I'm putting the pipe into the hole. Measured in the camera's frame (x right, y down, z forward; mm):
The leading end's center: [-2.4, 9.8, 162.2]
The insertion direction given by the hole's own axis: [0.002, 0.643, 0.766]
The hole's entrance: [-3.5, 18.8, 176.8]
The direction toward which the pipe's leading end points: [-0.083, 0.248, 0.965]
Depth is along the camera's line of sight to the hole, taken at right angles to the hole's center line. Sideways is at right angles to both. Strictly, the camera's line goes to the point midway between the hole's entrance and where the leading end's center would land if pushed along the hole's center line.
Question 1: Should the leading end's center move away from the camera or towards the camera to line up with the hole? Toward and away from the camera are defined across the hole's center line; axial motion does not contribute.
away

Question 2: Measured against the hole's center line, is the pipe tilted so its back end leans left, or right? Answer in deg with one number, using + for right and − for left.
4

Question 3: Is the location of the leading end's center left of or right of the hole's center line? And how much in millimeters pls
1.0 mm right

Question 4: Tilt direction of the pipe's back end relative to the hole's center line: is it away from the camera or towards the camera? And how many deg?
26 deg towards
